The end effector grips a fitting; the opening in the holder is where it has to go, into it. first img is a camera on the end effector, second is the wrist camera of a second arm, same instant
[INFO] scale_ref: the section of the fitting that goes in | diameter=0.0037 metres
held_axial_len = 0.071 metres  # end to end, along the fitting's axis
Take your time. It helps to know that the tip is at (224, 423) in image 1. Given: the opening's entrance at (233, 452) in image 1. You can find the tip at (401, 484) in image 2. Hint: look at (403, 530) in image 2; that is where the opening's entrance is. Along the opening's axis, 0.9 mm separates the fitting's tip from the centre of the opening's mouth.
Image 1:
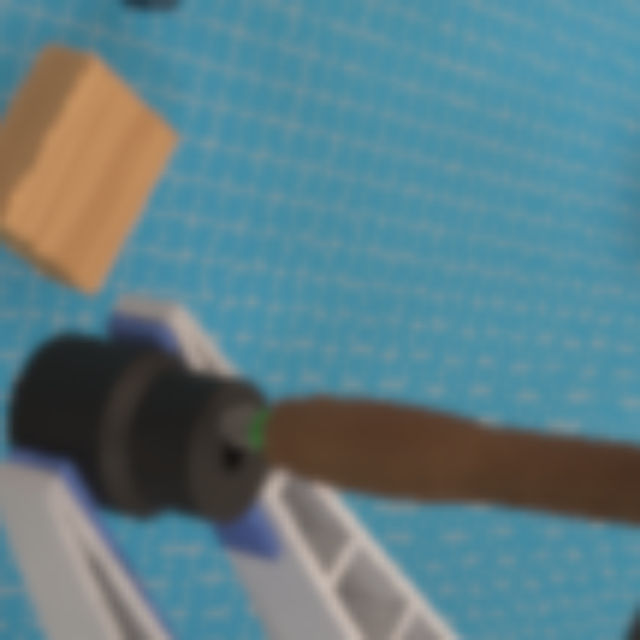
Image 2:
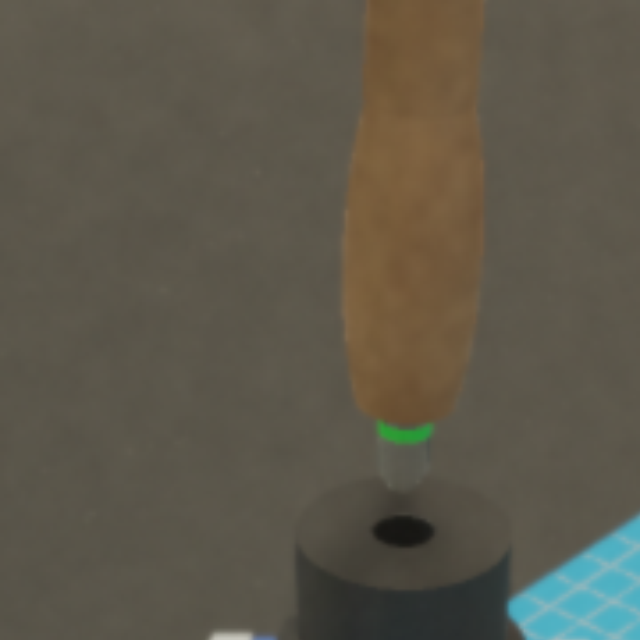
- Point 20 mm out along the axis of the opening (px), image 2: (409, 264)
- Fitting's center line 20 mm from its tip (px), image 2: (414, 221)
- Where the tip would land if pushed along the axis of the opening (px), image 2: (401, 495)
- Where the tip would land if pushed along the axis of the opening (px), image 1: (216, 422)
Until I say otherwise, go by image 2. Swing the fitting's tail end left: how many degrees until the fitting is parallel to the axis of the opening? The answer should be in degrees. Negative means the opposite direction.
1
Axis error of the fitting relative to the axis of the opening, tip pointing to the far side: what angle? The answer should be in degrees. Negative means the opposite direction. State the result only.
-1
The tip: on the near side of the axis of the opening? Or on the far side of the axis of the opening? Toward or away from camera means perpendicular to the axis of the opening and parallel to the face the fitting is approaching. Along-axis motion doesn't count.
Far side
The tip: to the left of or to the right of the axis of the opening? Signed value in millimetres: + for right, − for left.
-0.2
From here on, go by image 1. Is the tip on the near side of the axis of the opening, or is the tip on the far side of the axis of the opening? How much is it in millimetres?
3.8 mm to the near side
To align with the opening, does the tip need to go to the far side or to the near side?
Far side
